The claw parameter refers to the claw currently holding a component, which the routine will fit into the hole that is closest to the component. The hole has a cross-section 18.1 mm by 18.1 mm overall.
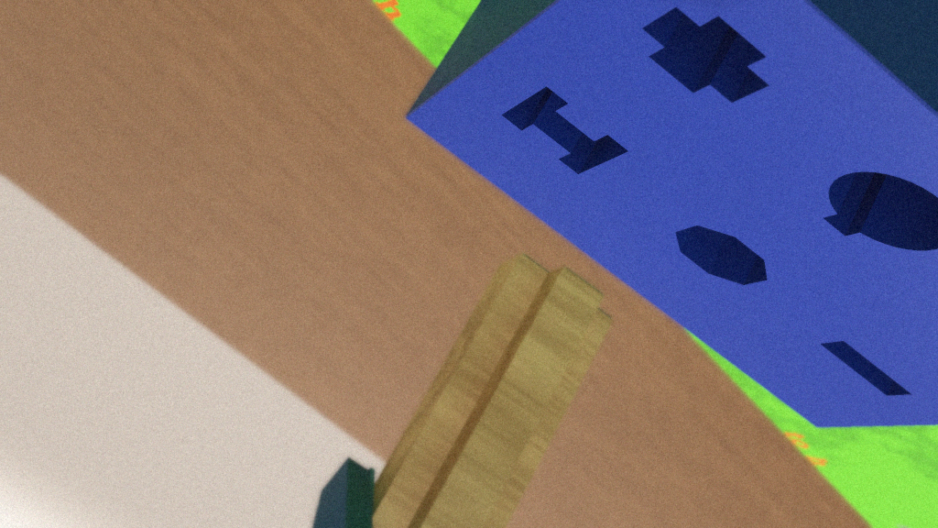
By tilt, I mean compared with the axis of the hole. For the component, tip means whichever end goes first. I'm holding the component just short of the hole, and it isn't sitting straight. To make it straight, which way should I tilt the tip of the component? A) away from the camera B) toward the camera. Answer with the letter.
B

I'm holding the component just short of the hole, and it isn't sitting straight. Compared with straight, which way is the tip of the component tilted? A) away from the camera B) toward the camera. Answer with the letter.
A

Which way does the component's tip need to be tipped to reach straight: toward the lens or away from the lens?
Toward the lens, by 2°.

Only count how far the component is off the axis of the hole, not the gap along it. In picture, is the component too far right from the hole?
No

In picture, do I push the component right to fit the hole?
Yes

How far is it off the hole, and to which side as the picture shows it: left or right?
2.2 mm to the left

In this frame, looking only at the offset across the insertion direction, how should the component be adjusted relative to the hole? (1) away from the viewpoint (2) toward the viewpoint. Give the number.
2

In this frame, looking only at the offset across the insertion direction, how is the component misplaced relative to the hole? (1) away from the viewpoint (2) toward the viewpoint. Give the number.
1

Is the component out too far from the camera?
Yes
